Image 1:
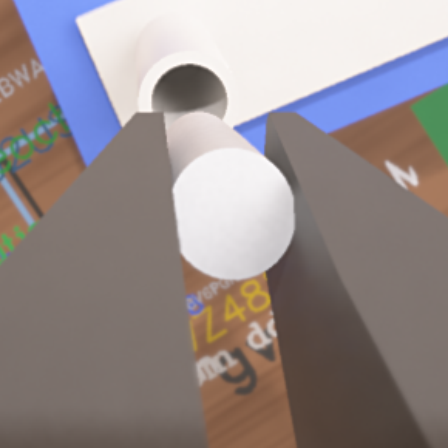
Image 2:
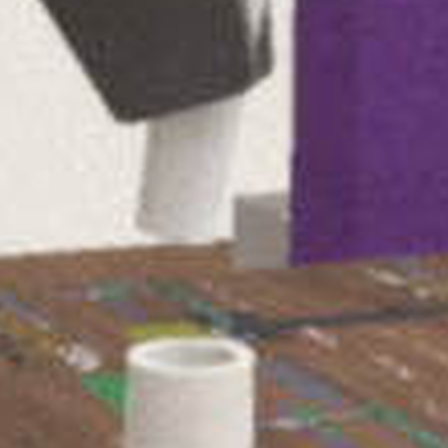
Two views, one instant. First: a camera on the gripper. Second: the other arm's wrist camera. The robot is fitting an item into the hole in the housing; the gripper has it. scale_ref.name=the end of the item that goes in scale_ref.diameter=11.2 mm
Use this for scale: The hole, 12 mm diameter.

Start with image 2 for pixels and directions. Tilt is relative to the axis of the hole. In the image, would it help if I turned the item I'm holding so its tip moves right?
Yes

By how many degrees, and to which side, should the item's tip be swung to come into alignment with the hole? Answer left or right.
9 degrees, right

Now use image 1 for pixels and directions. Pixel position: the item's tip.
(199, 149)

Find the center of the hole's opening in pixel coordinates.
(189, 101)

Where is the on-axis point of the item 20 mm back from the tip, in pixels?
(216, 182)

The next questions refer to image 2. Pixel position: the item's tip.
(174, 232)

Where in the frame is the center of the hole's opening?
(190, 355)

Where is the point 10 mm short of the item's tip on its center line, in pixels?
(188, 154)

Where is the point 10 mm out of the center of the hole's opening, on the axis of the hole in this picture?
(191, 277)

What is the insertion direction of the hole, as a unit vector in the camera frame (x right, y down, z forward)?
[0.00, 0.97, 0.25]

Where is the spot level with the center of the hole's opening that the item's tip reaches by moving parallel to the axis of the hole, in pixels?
(173, 354)

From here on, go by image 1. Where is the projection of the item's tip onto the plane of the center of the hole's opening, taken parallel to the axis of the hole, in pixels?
(189, 115)
